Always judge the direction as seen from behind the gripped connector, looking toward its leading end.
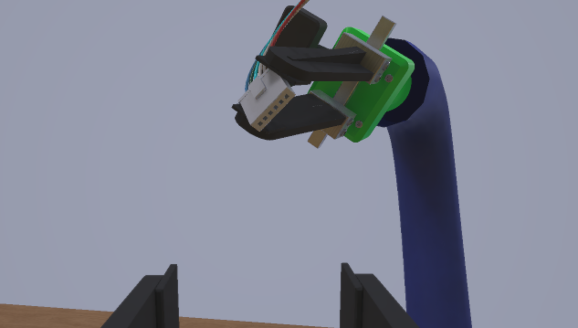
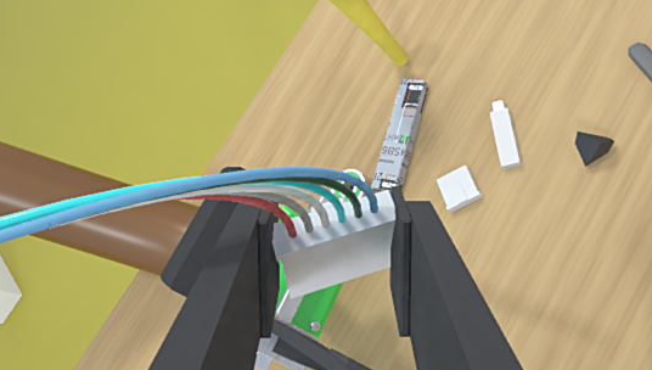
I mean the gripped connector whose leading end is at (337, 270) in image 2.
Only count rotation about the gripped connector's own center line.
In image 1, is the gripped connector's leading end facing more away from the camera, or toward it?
toward
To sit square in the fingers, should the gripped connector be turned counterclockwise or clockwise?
clockwise
